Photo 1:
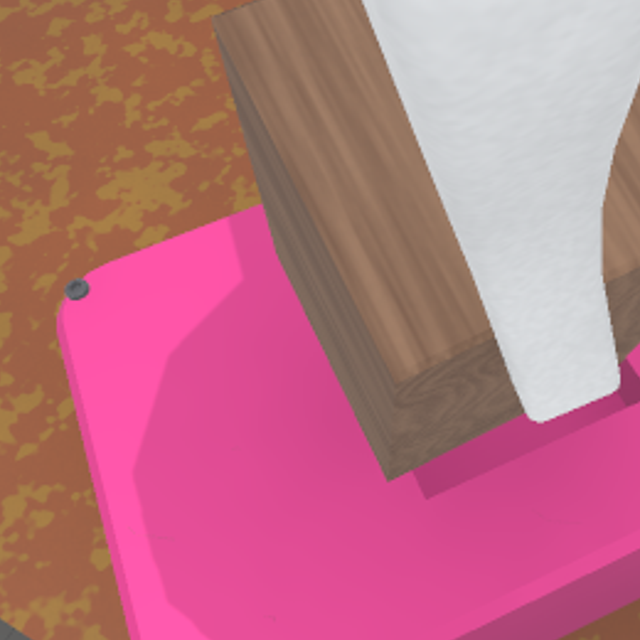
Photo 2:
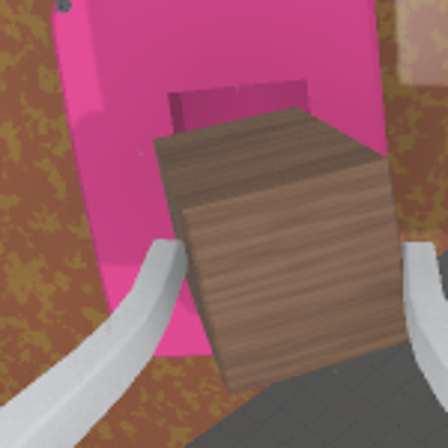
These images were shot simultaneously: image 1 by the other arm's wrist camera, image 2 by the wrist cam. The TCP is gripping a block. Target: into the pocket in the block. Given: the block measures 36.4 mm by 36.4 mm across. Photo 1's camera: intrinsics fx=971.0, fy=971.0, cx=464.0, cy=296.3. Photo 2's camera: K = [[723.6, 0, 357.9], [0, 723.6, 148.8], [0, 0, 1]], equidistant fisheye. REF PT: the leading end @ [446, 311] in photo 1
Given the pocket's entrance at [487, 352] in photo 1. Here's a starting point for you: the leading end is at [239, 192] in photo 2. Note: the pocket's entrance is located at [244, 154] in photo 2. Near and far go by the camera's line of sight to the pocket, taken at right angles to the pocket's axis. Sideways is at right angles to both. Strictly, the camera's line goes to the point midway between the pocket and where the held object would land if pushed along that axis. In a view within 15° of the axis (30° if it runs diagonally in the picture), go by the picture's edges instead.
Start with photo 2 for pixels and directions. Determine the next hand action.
Tilt the block's tail end 16° left and 12° away from the camera, pivoting on its leading end. Turn it 3° clockwise, as seen from its tail end. Move the block 2.6 mm left and 4.8 mm toward the camera. Then guide it straight in.
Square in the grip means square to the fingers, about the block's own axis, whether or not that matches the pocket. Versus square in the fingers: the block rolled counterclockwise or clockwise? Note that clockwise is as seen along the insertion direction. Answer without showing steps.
Counterclockwise
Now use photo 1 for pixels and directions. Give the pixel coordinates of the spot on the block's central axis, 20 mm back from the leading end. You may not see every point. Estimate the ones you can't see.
[456, 263]
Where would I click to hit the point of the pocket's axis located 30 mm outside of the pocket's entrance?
[472, 229]
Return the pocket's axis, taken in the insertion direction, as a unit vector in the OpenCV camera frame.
[0.09, 0.58, 0.81]
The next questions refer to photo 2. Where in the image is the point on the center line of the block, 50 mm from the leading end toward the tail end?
[292, 263]
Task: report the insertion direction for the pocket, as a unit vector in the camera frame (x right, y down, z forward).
[-0.01, -0.28, 0.96]
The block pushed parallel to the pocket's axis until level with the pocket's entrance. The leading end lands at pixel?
[246, 173]
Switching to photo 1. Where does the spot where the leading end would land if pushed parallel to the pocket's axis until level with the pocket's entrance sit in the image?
[455, 364]
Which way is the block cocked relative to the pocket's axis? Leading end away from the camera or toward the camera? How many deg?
Away, 19°
